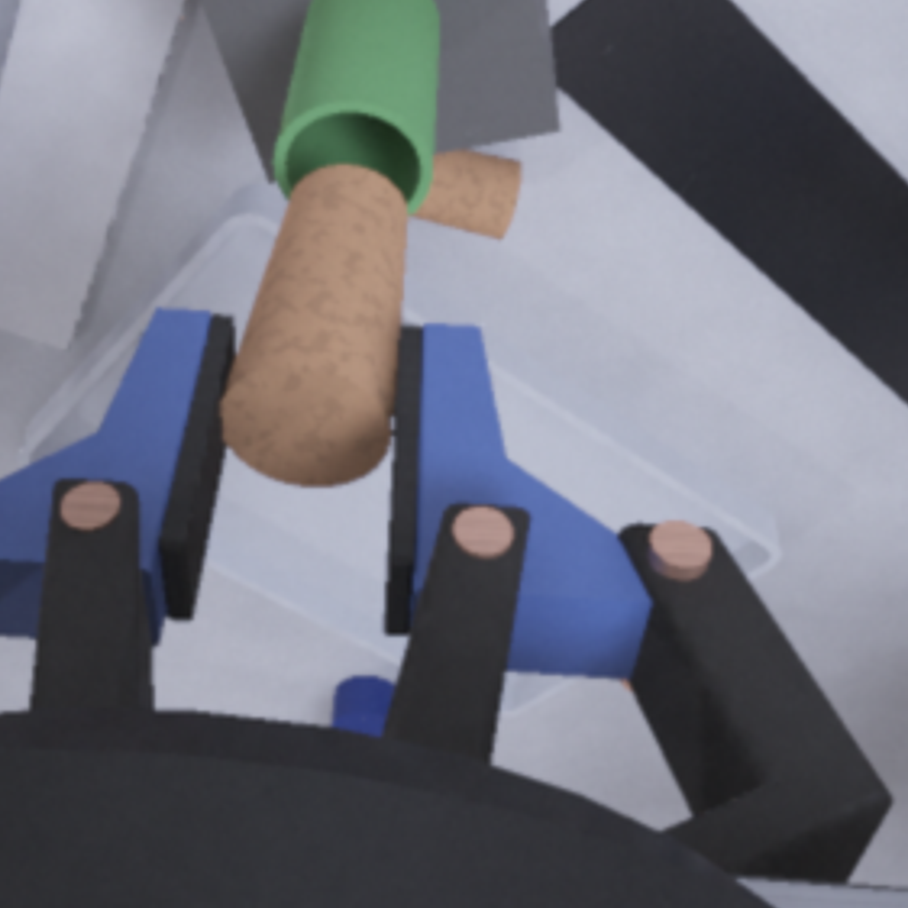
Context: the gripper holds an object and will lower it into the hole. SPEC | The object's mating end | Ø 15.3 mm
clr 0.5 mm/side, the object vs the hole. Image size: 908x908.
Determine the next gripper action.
Swing the object's back end 2° to the right, pivoting on its tip. Shift the object 1.1 mm toward the viewer. Then slide it straight in.
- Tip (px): (348, 215)
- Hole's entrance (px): (352, 170)
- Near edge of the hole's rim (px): (361, 112)
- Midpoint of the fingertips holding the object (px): (316, 356)
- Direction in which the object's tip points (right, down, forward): [0.12, -0.61, 0.78]
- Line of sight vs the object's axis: 37°
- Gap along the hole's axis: 7.5 mm
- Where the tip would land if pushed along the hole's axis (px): (353, 177)
